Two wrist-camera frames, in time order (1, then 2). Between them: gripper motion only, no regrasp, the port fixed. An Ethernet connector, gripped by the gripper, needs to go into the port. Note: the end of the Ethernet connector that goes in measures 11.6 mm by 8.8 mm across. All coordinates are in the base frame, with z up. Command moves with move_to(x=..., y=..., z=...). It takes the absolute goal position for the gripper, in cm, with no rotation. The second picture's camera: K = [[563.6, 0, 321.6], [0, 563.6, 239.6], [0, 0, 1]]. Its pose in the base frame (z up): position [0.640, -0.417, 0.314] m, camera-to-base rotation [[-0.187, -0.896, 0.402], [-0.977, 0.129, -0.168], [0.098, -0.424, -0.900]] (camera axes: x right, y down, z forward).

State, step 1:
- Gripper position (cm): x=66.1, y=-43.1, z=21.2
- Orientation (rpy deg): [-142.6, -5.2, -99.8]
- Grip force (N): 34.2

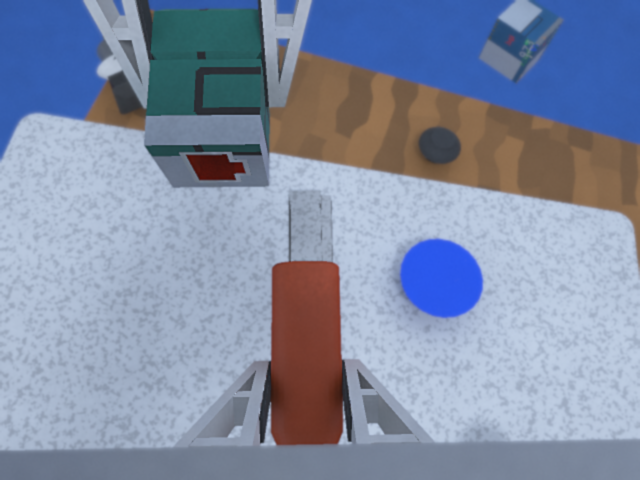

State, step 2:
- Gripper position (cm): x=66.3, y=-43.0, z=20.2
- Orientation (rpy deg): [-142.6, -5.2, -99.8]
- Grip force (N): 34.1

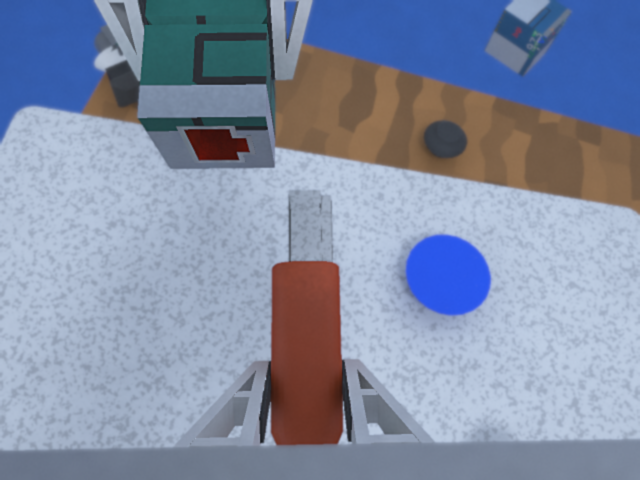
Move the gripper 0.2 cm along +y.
move_to(x=66.3, y=-42.8, z=20.2)

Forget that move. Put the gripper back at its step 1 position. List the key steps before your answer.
Now at x=66.3, y=-43.0, z=20.2
Move by x=-0.2, y=-0.1, z=1.0
x: 66.3 - 0.2 = 66.1
y: -43.0 - 0.1 = -43.1
z: 20.2 + 1.0 = 21.2
=> move_to(x=66.1, y=-43.1, z=21.2)
